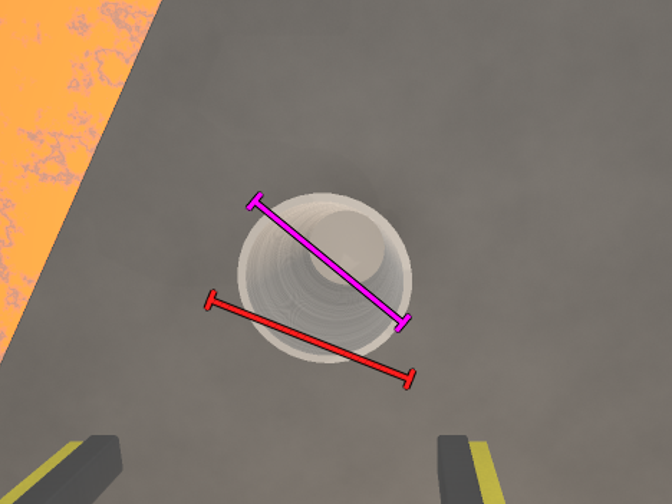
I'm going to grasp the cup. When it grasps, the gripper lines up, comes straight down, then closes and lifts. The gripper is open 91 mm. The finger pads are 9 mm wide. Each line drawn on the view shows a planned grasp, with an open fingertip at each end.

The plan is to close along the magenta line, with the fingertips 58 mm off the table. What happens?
It's held firmly, and lifts cleanly.
